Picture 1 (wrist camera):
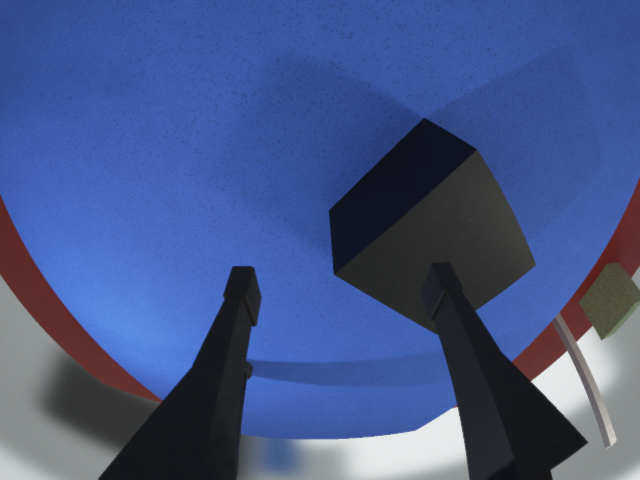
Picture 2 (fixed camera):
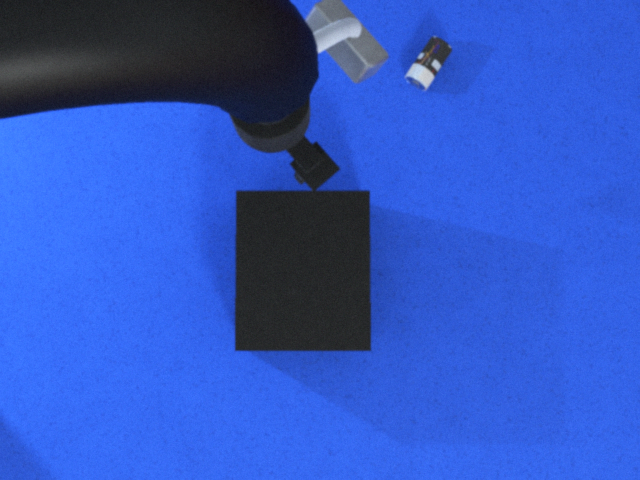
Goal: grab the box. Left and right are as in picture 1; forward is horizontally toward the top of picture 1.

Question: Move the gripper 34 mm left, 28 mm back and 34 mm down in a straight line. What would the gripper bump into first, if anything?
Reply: Nothing
